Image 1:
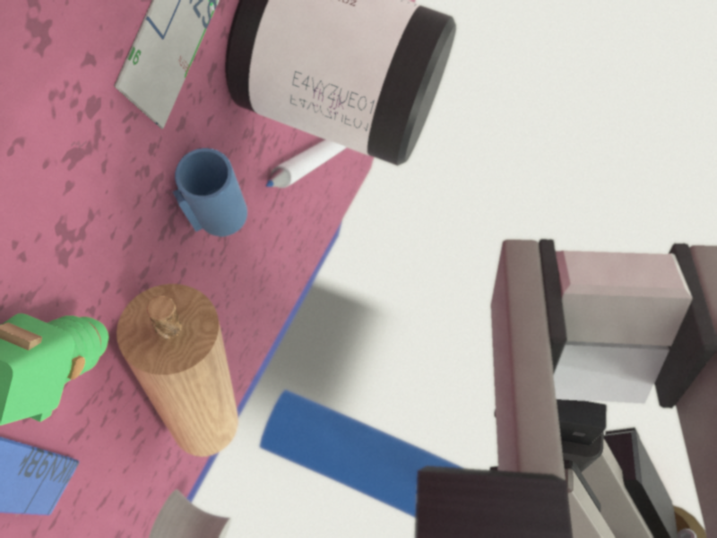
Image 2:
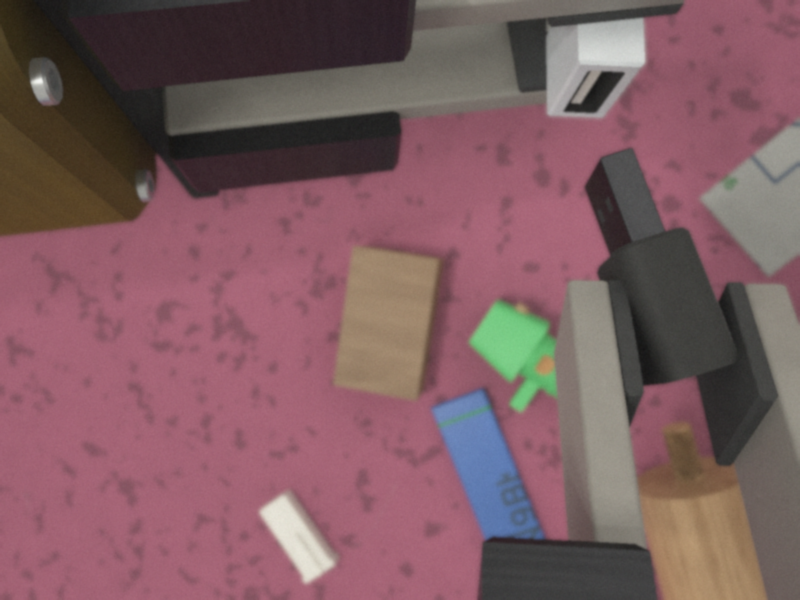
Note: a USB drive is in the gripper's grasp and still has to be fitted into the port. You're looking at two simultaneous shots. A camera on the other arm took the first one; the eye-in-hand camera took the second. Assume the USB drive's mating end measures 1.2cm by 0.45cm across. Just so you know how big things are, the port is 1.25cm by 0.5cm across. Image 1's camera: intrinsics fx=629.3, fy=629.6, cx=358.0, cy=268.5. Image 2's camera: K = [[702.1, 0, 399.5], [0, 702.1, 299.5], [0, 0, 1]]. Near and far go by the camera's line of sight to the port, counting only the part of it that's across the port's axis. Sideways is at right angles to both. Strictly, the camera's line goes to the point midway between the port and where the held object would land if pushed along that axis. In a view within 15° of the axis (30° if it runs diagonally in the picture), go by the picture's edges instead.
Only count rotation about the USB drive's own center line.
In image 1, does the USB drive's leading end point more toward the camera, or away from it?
Toward
